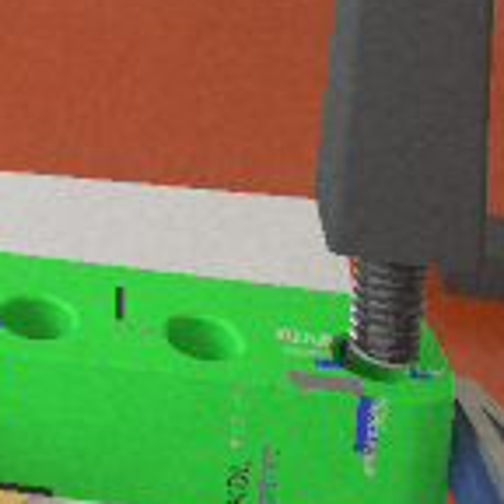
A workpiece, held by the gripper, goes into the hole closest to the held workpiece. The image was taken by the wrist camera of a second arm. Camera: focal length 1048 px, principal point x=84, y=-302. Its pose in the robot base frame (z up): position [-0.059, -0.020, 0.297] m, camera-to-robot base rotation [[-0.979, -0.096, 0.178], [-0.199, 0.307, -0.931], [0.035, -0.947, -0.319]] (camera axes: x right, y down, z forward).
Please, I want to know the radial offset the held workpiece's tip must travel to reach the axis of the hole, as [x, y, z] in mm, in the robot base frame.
[1.6, -0.1, 0.0]

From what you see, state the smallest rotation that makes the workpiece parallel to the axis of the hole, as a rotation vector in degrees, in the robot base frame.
[0, -1, 0]

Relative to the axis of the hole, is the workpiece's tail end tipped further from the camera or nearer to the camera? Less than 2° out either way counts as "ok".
ok

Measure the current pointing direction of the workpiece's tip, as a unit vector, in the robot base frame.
[-0.02, 0.34, -0.94]

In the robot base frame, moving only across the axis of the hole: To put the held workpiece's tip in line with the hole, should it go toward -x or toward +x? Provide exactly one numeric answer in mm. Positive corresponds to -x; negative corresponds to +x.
-1.6

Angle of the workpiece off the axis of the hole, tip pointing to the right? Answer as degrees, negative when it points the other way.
+1

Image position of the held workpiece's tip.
x=383, y=349

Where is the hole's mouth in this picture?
x=371, y=356

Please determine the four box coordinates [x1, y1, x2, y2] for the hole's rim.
[333, 334, 409, 380]

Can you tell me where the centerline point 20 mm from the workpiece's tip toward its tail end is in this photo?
x=394, y=205

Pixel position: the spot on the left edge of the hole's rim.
x=333, y=345

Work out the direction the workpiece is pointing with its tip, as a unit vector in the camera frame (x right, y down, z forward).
[-0.08, 1.00, -0.02]

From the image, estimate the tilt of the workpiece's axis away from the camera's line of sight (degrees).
61

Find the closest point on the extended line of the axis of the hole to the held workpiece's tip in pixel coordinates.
x=372, y=346

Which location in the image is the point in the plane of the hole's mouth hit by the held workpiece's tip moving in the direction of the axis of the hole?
x=382, y=359

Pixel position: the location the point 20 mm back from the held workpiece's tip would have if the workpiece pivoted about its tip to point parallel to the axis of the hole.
x=397, y=205
